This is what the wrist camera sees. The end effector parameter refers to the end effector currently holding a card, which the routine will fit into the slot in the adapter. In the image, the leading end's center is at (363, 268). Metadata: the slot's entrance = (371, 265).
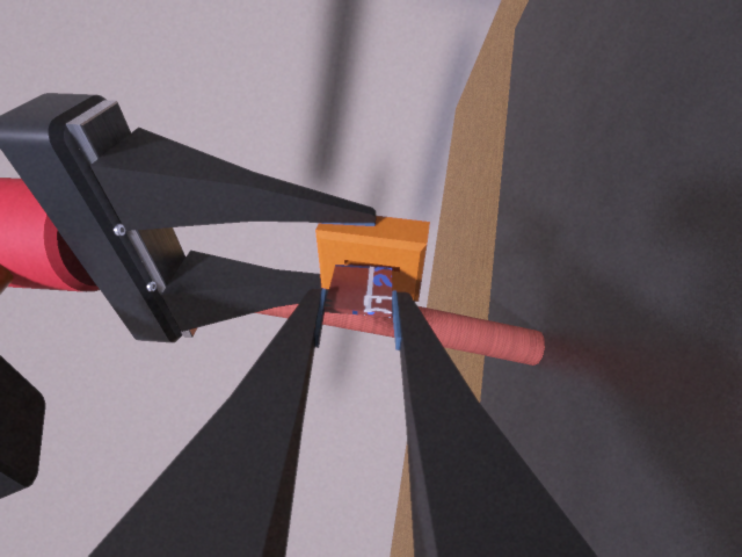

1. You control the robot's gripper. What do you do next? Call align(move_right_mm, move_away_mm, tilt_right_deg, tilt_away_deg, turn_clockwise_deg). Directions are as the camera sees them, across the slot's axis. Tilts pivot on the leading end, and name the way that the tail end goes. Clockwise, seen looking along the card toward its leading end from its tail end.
align(3.2, 2.1, -5, 14, -1)
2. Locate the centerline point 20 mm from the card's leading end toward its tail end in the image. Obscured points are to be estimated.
(360, 294)
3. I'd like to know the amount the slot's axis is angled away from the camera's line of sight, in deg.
43
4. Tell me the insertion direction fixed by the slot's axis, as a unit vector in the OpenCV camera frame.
[0.19, -0.68, 0.71]
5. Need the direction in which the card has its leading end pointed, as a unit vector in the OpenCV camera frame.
[0.05, -0.52, 0.85]
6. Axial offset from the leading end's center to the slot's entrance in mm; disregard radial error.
5.0 mm
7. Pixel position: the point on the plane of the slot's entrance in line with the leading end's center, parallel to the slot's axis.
(365, 260)
